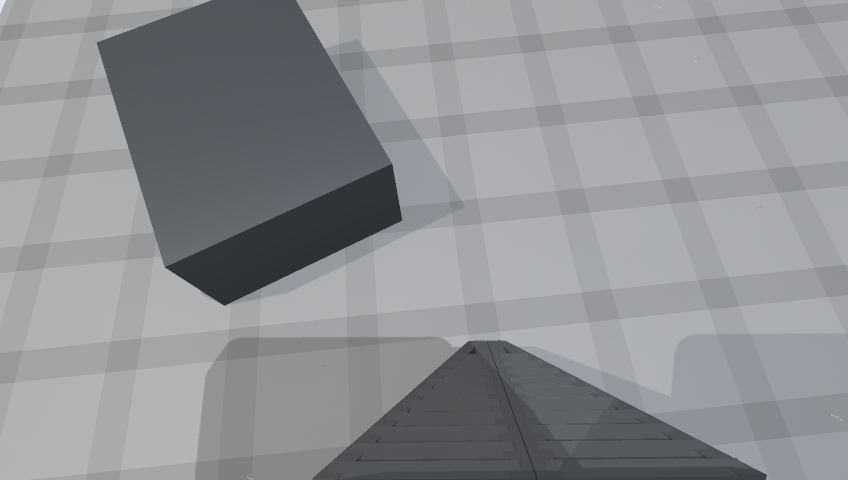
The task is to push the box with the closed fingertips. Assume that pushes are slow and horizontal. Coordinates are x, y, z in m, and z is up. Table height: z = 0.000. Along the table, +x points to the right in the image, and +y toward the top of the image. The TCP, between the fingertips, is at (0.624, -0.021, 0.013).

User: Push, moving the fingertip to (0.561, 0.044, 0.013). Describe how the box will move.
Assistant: It slides along with almost no turn.

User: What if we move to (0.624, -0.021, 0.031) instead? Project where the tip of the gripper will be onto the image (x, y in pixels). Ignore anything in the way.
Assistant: (493, 357)

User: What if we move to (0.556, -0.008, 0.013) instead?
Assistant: (250, 324)

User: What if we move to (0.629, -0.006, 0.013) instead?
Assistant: (499, 317)

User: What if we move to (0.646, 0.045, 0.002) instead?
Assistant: (534, 182)
